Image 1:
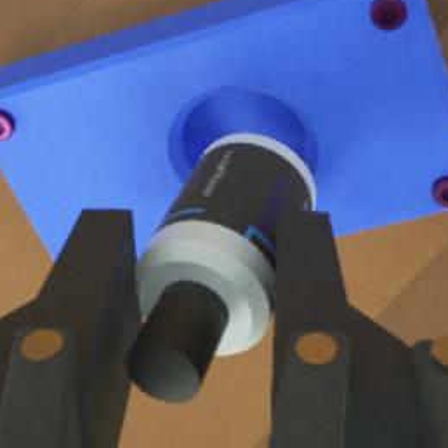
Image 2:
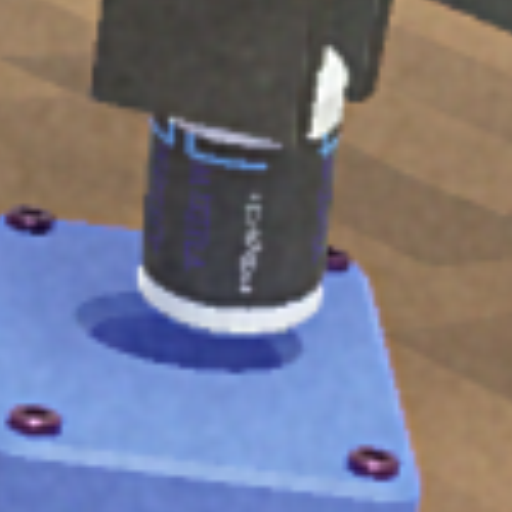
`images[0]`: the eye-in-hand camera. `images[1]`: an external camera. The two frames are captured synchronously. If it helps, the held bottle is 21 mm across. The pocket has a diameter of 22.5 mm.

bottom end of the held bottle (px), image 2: (228, 301)
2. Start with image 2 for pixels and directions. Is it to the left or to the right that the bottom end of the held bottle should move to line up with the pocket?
left
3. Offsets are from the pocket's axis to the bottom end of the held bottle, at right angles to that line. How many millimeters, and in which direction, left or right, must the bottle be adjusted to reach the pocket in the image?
4 mm, left
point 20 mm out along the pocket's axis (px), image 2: (214, 163)
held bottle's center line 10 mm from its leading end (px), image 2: (236, 223)
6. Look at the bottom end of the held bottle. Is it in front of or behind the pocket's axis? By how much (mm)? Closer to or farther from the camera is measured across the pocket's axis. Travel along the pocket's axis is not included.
2 mm behind
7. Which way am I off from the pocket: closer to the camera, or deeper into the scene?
Deeper into the scene.
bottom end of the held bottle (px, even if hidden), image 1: (259, 179)
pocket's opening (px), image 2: (189, 331)
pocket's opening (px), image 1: (242, 151)
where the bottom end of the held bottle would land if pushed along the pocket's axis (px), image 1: (261, 167)
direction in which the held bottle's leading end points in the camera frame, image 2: [-0.11, 0.80, 0.58]
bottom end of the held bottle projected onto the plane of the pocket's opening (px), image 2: (224, 330)
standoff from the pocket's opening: 4 mm
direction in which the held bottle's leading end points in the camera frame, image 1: [0.26, -0.44, 0.86]
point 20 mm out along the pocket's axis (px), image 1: (229, 225)
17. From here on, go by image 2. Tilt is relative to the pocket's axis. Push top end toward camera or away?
away
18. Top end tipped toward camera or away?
toward
